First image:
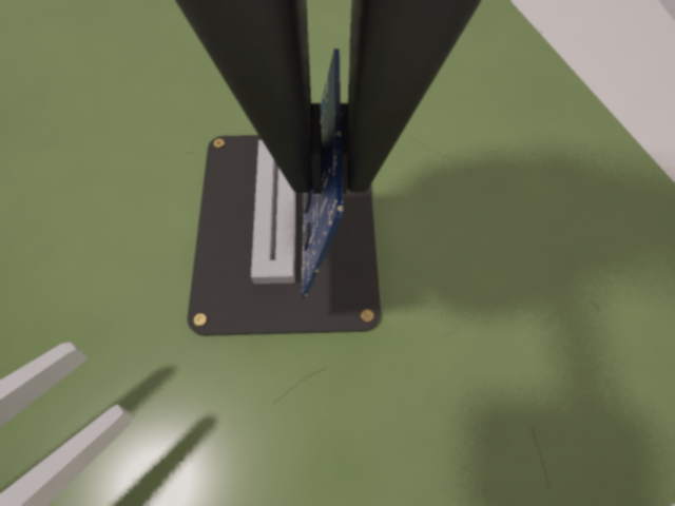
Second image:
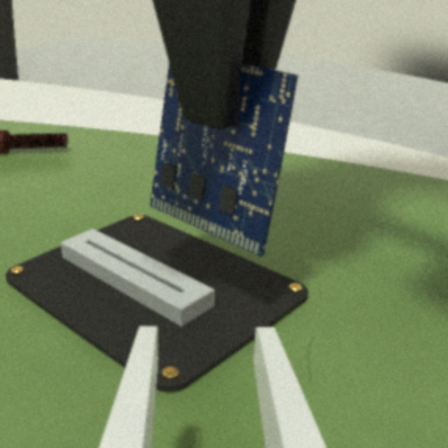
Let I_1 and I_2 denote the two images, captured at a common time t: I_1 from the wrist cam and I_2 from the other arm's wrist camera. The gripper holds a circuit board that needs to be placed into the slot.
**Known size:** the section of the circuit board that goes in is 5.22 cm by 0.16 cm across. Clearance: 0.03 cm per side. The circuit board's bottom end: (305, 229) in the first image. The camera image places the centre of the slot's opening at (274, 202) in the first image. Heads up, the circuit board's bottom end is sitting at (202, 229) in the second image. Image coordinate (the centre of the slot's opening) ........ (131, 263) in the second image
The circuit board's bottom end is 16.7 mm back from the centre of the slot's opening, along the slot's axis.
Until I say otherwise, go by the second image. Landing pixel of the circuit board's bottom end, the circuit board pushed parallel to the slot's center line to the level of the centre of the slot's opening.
(202, 271)

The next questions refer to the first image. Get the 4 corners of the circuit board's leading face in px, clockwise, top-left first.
(304, 171), (308, 171), (306, 296), (301, 296)

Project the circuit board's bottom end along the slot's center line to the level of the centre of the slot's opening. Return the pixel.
(307, 249)

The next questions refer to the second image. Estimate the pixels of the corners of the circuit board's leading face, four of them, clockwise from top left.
(150, 207), (154, 206), (262, 255), (259, 256)

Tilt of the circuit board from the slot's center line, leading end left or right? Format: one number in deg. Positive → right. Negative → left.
-8.7

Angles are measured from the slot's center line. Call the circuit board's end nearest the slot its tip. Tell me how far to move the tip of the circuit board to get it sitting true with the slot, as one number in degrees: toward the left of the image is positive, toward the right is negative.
-8.7°

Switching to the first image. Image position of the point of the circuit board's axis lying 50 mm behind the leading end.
(332, 141)

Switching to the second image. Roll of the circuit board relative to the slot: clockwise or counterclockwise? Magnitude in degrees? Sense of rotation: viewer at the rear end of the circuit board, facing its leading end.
Clockwise, 1.1 degrees

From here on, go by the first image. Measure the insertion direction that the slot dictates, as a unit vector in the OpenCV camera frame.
[0.00, 0.44, 0.90]

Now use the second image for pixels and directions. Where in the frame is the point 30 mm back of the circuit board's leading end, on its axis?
(216, 143)

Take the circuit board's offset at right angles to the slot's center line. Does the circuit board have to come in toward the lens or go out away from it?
out

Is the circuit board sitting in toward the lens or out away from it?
in

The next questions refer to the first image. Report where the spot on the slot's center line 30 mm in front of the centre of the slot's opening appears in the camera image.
(264, 157)

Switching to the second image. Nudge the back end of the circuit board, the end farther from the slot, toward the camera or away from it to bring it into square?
Toward the camera

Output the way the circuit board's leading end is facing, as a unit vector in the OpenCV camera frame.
[-0.14, 0.91, 0.38]
